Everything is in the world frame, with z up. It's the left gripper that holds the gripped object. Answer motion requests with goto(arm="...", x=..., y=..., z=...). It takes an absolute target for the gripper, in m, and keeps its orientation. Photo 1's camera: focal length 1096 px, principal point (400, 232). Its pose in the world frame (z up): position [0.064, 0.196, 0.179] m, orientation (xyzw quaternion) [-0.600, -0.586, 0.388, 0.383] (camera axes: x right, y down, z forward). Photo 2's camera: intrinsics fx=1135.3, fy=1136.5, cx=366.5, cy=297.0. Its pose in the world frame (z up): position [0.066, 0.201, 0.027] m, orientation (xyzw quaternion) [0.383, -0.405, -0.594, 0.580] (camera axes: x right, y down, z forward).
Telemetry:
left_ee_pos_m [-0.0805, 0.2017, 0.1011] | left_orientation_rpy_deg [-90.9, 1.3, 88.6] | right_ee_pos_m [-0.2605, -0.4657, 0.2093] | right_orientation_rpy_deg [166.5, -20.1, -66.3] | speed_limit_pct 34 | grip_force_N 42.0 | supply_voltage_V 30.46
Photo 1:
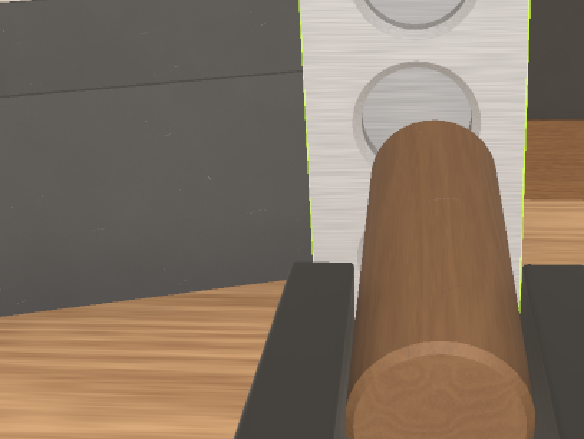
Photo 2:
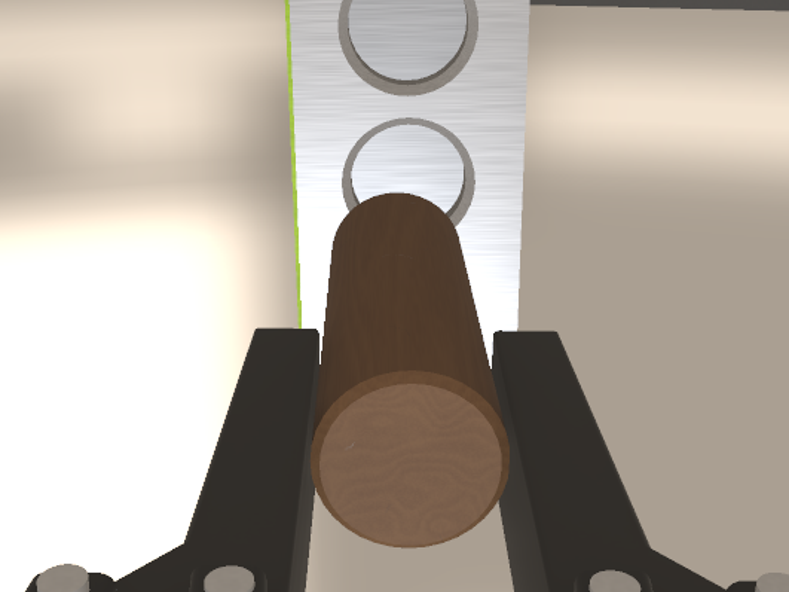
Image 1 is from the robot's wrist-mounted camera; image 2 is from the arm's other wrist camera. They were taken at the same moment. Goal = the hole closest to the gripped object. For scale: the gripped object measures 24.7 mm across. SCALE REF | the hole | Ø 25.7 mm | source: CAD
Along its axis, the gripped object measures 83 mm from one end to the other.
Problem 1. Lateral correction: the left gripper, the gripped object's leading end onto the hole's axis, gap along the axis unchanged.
goto(arm="left", x=-0.0806, y=0.1983, z=0.0990)
